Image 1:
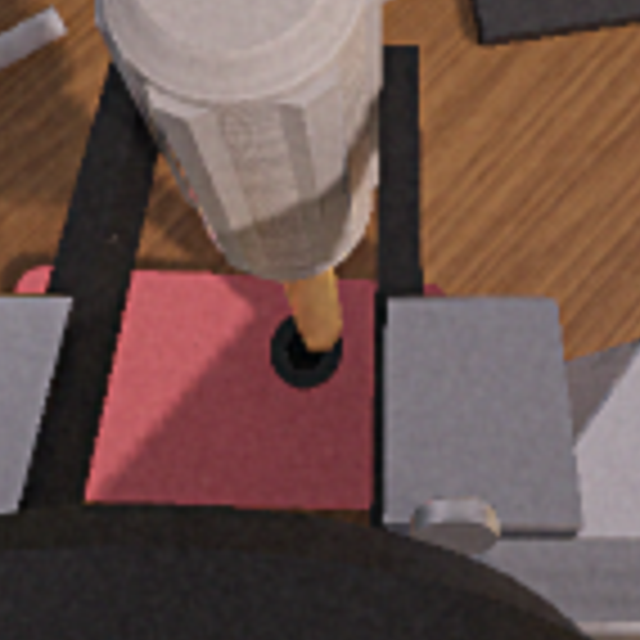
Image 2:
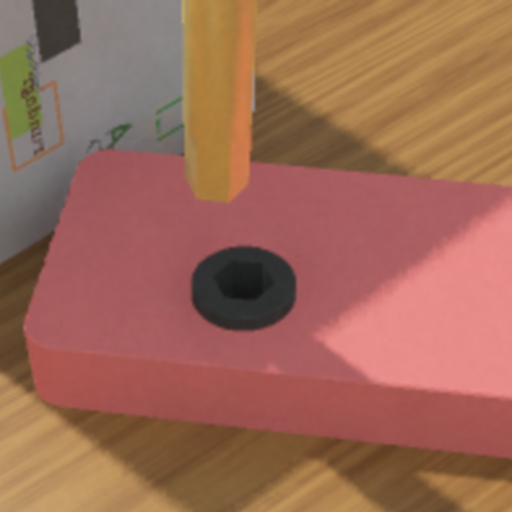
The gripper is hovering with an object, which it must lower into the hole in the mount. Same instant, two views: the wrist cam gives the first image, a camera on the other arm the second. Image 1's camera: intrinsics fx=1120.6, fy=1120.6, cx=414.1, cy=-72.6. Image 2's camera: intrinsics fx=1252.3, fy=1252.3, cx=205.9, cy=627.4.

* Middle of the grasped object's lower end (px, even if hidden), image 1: [321, 329]
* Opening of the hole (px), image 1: [305, 349]
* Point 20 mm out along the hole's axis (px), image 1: [303, 342]
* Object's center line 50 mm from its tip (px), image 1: [305, 265]
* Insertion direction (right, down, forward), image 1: [-0.06, 0.41, 0.91]
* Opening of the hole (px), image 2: [243, 280]
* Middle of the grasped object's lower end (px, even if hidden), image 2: [216, 182]
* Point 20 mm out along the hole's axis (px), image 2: [244, 162]
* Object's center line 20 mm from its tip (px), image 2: [219, 53]
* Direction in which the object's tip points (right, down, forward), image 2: [-0.01, 0.43, 0.90]
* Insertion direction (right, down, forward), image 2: [0.02, 0.53, 0.85]
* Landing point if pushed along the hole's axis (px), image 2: [218, 290]
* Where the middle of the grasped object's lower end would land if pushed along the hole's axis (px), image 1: [322, 336]

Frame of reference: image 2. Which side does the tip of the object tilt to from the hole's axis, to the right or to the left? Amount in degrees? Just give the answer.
Left, 2 degrees

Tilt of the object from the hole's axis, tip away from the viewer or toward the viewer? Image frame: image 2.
Away

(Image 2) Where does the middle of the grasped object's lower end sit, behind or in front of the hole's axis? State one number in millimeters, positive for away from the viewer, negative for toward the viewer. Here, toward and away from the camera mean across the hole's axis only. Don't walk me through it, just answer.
-2.0

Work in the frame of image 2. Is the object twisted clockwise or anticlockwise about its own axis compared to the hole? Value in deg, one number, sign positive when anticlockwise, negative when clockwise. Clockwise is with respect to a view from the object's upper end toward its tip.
2

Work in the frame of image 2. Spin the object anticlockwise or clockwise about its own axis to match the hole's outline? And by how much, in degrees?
Clockwise, 2 degrees

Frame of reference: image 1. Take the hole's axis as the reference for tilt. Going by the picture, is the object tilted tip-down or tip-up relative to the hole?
tip-down

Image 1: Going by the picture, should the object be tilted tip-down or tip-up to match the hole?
tip-up
